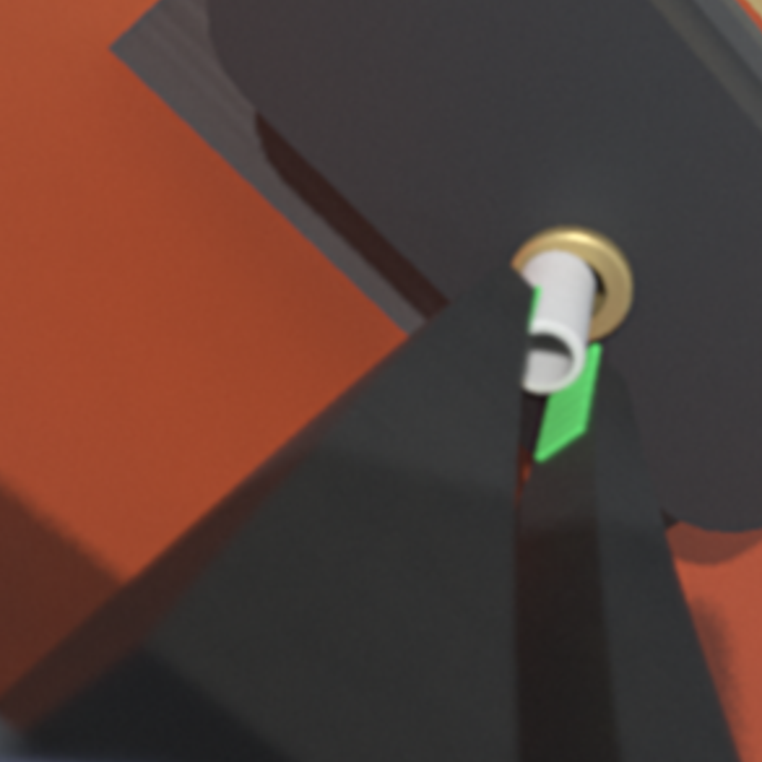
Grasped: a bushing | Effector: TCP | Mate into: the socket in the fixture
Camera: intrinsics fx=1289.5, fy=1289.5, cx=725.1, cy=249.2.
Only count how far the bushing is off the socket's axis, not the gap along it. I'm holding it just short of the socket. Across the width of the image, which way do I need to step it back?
To the right.
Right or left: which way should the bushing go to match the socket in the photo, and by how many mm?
Right, 1.5 mm
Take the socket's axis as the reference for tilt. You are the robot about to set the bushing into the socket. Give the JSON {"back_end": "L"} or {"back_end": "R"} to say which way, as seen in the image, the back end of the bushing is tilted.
{"back_end": "R"}
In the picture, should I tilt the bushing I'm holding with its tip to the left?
No
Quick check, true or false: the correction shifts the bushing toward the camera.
False
